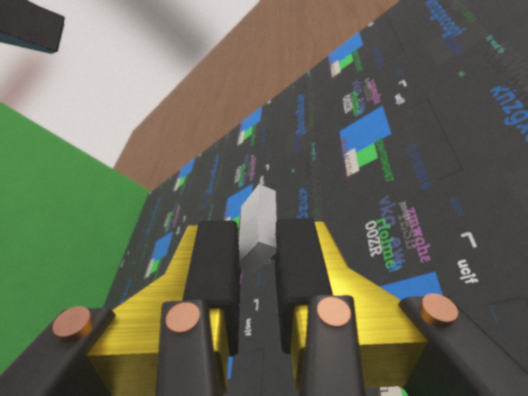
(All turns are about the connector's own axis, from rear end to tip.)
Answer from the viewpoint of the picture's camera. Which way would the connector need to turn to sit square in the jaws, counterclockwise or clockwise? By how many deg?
30 degrees counterclockwise
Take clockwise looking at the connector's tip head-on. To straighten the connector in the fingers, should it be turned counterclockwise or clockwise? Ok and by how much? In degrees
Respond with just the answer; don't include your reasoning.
30 degrees clockwise
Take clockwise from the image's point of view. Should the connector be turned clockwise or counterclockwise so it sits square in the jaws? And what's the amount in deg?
30 degrees counterclockwise
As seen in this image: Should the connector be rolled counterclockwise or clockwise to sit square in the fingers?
Counterclockwise
